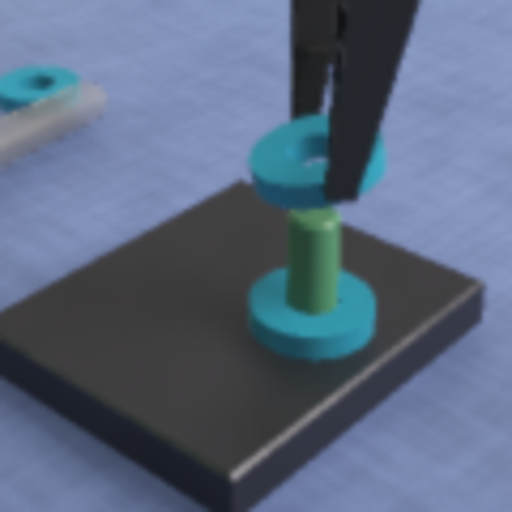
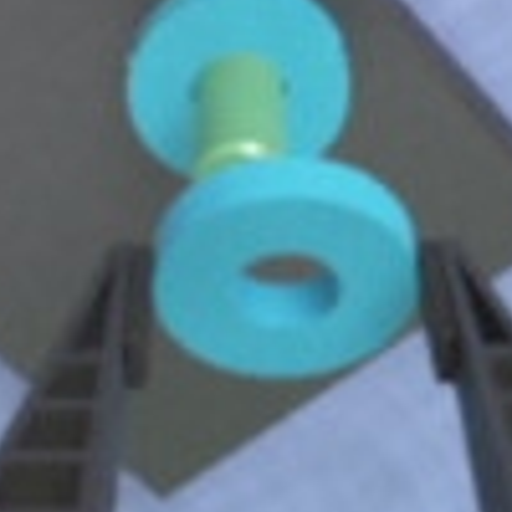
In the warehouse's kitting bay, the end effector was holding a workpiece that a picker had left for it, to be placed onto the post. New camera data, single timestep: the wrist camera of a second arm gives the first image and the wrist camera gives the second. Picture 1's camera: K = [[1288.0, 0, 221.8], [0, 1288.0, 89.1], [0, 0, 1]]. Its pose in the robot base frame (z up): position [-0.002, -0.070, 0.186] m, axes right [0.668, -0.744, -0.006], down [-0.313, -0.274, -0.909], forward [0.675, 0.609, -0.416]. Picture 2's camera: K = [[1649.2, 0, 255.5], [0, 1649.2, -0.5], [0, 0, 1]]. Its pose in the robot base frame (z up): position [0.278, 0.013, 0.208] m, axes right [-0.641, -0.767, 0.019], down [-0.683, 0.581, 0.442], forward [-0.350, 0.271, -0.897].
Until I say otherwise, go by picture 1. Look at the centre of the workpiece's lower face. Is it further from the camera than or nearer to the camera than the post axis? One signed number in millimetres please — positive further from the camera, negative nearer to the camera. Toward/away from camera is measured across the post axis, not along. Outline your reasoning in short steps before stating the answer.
Picture 1: leading end at [320, 173], post at [314, 212]
Picture 2: leading end at [283, 248], post at [240, 188]
Let g be the gap along the axis, d the offset away from picture 1's camera, and s the offset to the right in picture 1
s ≈ 1.1 mm
In picture 1 it looks 8.5 mm out along the axis: 0.87 g + 0.5 d = 8.5
In picture 2 it looks 4.8 mm across the axis (right is positive): -0.97 d + 0.23 s = 4.8
Solving: g = 12.5 mm, d = -4.7 mm
=> -4.7
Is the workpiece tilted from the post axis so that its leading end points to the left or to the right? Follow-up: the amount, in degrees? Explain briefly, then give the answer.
Leading end at [320, 173]
10 mm back along its center line: [311, 132]
If it were straight, that would be at [321, 131]
The difference has a component of 9.7 px to the left
At about 4.76 px/mm, that's 9.7 / 4.76 = 2.0 mm
Its back end leans asin(2.0 / 10) = 12° that way, so its leading end points to the right
=> right, 12°
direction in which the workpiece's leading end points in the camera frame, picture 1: [0.21, 0.87, 0.44]
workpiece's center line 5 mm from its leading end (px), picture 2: [285, 282]
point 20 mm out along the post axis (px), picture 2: [241, 289]
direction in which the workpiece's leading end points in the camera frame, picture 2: [-0.03, -0.62, 0.78]
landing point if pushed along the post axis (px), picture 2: [280, 187]
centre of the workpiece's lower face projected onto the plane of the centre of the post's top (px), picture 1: [318, 223]
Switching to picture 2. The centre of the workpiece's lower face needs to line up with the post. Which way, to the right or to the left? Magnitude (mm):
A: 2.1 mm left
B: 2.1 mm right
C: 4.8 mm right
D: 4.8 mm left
D
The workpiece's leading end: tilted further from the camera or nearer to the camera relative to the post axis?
nearer
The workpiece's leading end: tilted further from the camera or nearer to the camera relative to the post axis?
nearer
